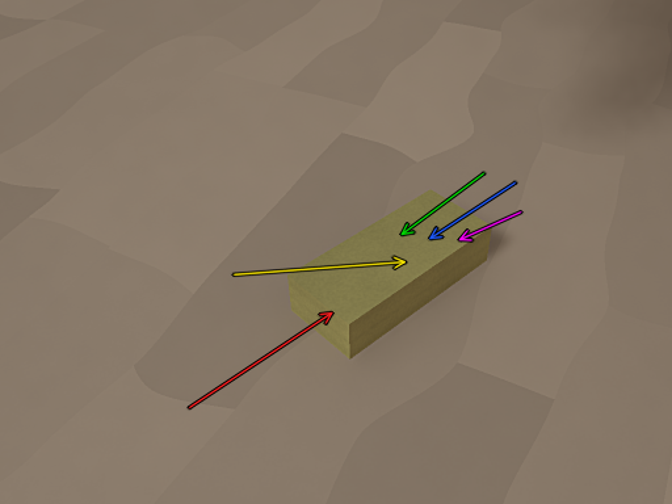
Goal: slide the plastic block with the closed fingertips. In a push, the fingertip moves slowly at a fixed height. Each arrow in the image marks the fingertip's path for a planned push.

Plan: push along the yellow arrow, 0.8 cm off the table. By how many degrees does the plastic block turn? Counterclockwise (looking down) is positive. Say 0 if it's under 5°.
28
